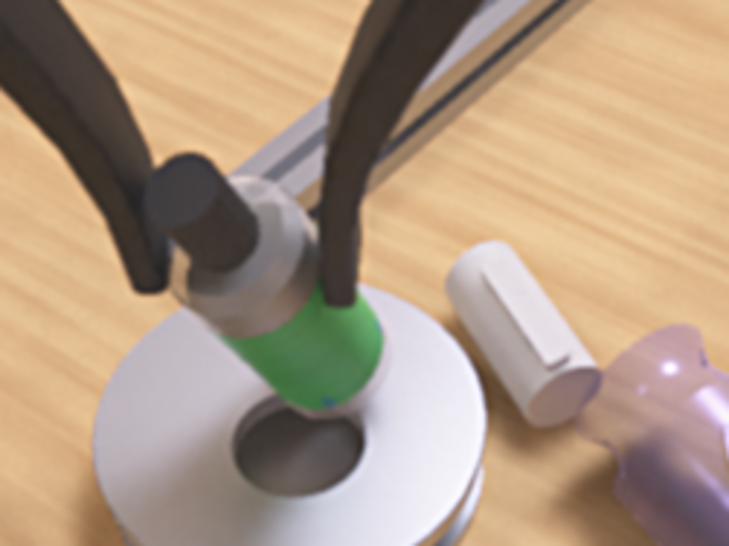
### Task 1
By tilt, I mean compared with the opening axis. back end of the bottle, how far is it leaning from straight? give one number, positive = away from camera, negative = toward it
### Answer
-14°
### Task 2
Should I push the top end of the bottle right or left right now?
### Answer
Right
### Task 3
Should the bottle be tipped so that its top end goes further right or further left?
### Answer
right
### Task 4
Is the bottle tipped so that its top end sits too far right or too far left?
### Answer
left
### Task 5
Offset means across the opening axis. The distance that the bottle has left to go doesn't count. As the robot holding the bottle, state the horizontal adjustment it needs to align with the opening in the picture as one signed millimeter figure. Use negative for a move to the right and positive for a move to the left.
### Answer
+8.0 mm
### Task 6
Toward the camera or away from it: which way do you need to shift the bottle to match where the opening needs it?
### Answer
Toward
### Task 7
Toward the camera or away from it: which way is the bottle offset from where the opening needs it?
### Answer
Away
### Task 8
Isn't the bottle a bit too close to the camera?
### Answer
No
